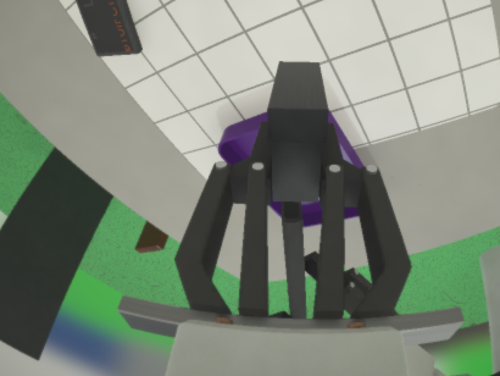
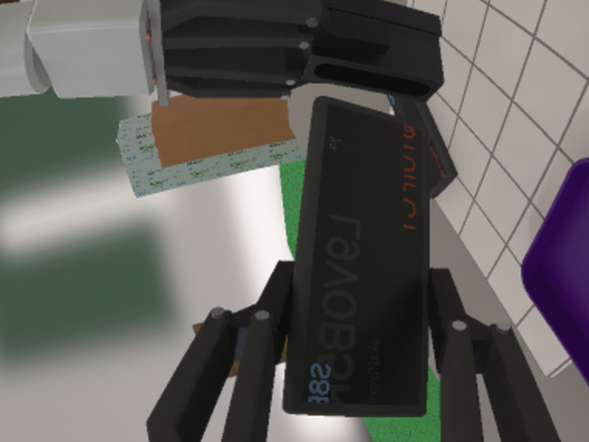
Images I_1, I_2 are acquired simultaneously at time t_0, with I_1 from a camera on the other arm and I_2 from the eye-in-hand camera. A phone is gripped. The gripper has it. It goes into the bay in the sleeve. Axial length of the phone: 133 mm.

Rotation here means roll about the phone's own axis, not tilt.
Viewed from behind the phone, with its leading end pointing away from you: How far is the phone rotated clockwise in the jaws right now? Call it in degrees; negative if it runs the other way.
22
